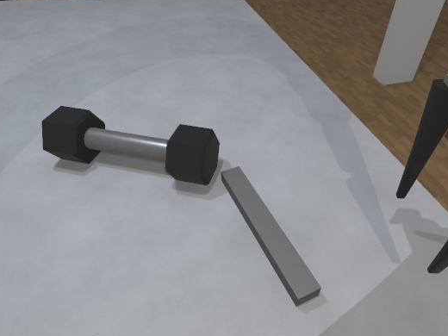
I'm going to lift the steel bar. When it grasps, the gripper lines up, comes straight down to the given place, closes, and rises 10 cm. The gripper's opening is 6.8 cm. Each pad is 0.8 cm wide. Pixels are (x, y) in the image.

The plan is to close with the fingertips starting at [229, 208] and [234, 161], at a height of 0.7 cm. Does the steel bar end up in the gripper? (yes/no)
no
